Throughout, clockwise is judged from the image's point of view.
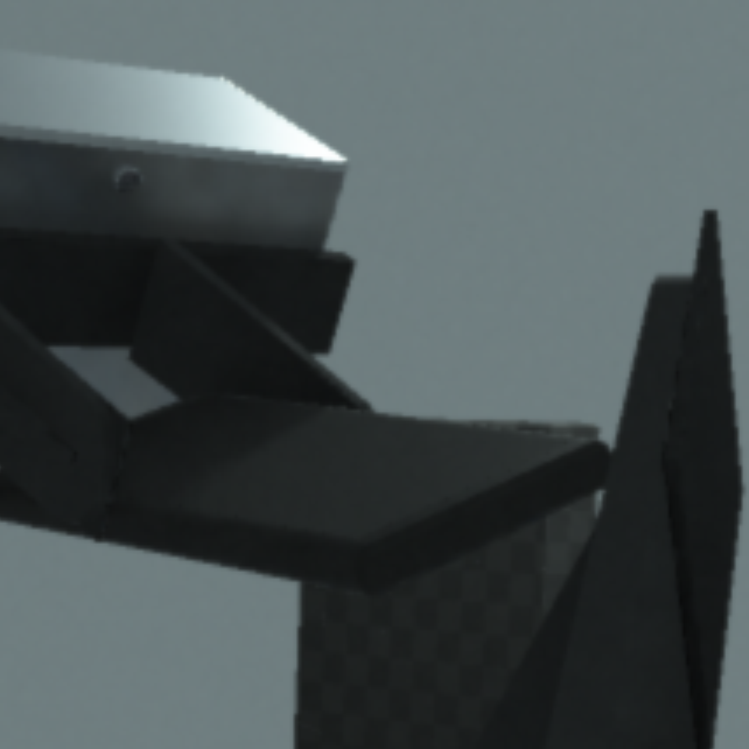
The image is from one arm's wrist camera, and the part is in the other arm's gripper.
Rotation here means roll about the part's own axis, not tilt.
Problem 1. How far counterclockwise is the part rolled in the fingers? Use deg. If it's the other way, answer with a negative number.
20
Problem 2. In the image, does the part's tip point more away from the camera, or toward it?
Toward
